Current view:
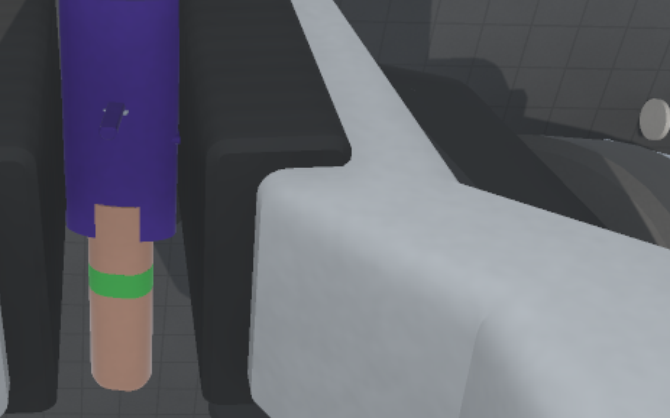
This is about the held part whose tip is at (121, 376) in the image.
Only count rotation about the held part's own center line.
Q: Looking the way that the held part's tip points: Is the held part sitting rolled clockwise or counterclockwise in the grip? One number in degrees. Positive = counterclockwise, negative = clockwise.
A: -9
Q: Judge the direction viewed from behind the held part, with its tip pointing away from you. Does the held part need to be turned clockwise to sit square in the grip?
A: no
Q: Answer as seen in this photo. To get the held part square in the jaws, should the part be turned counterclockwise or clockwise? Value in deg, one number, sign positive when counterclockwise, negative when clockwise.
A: +9
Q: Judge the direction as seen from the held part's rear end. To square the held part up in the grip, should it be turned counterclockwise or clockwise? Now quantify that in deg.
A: counterclockwise, 9 degrees
